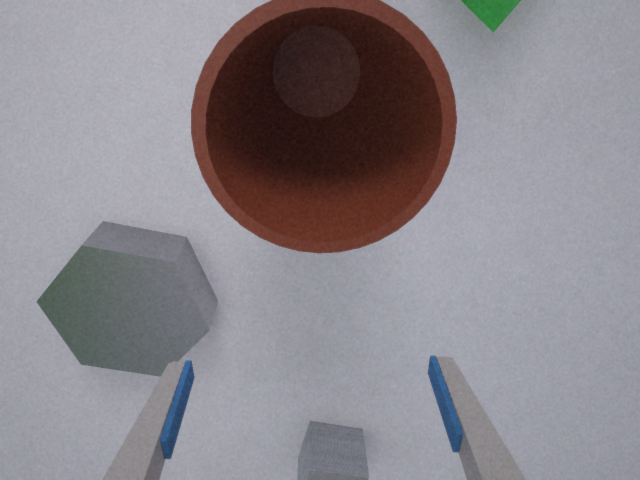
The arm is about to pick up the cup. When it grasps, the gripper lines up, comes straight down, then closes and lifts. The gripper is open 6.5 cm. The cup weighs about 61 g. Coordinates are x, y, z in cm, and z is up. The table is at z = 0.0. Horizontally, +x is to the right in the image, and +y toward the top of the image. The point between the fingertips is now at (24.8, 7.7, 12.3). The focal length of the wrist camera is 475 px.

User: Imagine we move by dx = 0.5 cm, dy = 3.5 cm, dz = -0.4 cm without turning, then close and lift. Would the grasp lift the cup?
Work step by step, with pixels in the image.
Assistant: Open fingertips: (198, 249) and (457, 245)
Their height above the table: 11.9 cm
Way in: clear.
Between the pads: nothing. They close 1.0 cm short of it.
Answer: No

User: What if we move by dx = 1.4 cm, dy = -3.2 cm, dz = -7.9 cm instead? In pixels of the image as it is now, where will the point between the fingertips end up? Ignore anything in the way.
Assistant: (340, 297)

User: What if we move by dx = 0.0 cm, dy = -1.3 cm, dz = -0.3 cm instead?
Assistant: (311, 391)

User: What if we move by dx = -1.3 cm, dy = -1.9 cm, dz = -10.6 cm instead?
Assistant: (283, 246)

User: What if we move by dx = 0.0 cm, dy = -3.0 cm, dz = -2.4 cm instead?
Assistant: (311, 383)
